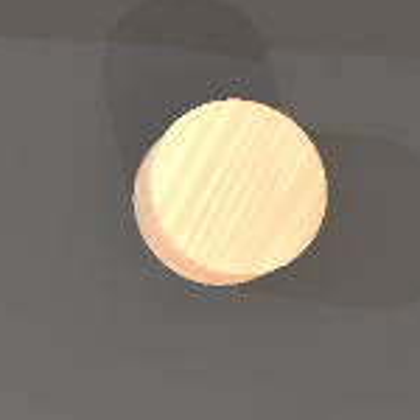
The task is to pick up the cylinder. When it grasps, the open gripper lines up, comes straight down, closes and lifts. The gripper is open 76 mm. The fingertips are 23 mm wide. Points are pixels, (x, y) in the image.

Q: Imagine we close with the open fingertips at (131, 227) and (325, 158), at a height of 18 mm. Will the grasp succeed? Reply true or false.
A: true
